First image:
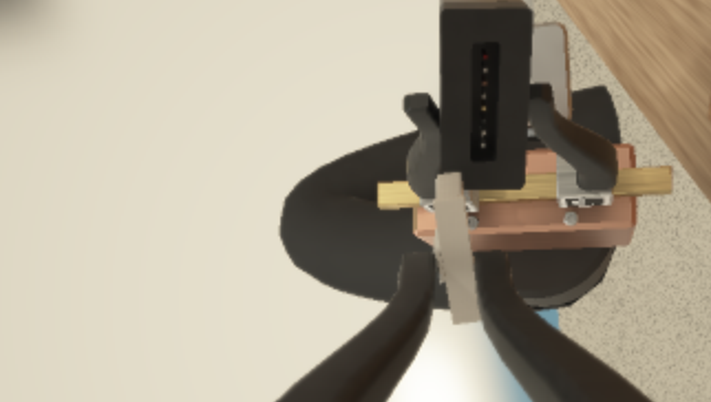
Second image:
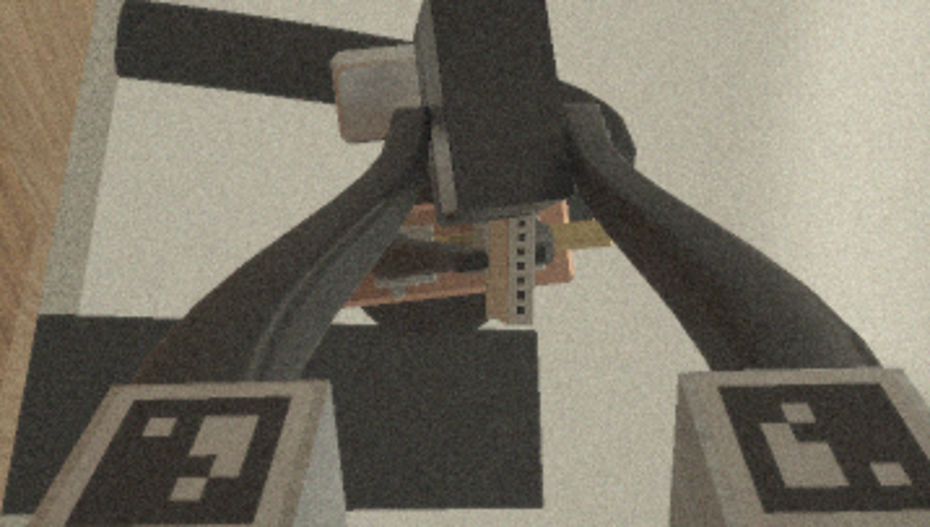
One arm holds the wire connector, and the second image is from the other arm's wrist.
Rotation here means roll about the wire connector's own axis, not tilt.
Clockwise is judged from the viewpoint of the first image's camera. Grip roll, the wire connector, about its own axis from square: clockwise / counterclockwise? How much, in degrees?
7° counterclockwise

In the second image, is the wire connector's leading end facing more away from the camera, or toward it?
Toward

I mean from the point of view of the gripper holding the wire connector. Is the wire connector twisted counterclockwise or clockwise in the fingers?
Counterclockwise

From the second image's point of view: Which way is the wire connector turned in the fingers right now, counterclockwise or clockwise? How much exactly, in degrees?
7° clockwise

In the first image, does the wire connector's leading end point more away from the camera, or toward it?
Away
